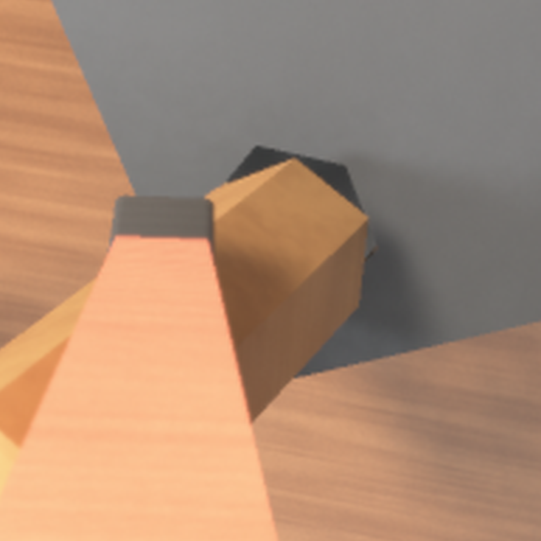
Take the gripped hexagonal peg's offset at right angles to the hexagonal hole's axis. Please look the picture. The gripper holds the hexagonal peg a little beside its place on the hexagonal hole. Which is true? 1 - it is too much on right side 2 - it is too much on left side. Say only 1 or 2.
1
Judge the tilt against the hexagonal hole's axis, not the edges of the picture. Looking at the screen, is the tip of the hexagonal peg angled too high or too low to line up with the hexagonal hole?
Too low
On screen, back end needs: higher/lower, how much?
Lower, 4°
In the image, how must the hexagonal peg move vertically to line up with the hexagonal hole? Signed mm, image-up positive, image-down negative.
-1.0 mm
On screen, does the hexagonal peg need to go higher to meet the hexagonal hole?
No
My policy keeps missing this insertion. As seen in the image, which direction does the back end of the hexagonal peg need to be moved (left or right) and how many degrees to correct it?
Right, 4 degrees
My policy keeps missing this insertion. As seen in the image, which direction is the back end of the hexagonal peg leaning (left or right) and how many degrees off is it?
Left, 4 degrees
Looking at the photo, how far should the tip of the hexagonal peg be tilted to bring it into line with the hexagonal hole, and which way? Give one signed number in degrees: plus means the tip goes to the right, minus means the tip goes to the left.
-4°
